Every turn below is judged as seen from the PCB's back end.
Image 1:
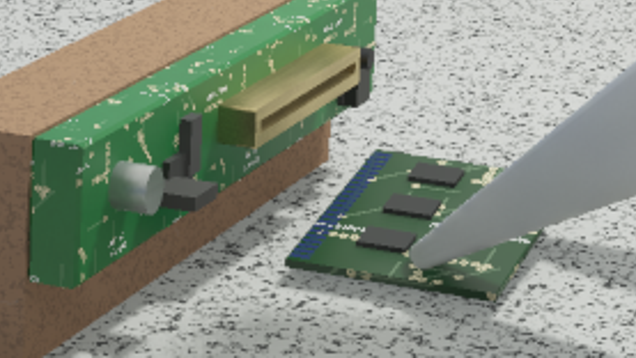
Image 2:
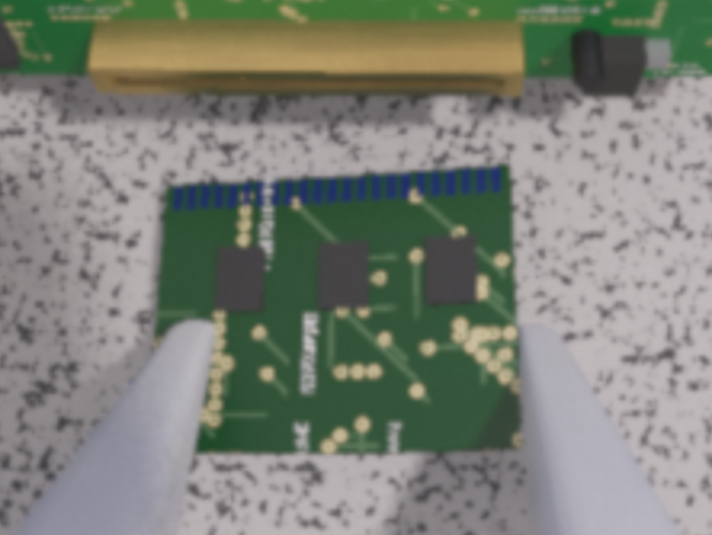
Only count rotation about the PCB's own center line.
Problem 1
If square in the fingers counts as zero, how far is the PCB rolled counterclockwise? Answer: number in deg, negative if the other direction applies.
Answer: +10
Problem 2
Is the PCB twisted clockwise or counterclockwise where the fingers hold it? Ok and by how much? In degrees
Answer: counterclockwise, 10 degrees
